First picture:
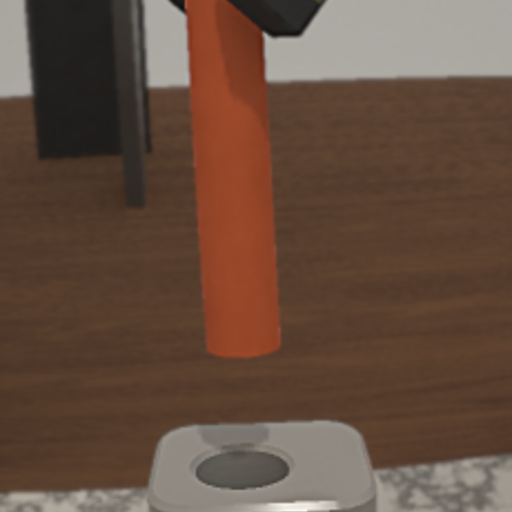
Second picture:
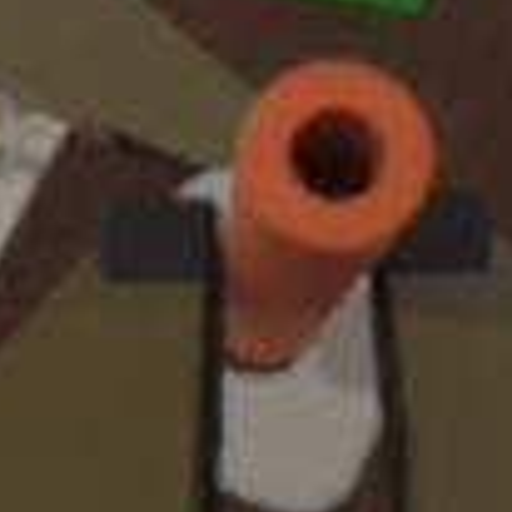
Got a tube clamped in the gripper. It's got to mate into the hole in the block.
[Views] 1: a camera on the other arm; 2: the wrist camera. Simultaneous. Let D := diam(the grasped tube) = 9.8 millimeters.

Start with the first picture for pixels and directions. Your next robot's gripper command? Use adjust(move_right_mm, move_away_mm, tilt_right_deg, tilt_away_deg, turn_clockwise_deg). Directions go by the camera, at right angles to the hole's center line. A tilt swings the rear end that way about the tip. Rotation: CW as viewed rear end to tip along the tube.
adjust(-0.9, -1.0, 1, -2, 0)
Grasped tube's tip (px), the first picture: [243, 346]
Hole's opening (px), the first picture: [242, 465]
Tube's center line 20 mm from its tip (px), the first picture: [234, 196]
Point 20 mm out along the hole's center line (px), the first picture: [236, 327]
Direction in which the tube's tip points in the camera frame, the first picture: [0.05, 0.99, 0.15]
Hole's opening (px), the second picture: [258, 311]
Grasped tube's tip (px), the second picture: [265, 309]
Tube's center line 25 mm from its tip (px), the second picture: [279, 278]
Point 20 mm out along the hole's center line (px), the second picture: [259, 293]
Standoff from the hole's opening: 1.7 cm
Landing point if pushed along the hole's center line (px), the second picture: [264, 323]
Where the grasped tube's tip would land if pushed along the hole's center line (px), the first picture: [248, 461]
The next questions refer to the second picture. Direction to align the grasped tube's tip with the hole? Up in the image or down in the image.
Up
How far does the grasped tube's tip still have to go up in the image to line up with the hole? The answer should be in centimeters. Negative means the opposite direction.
+0.1
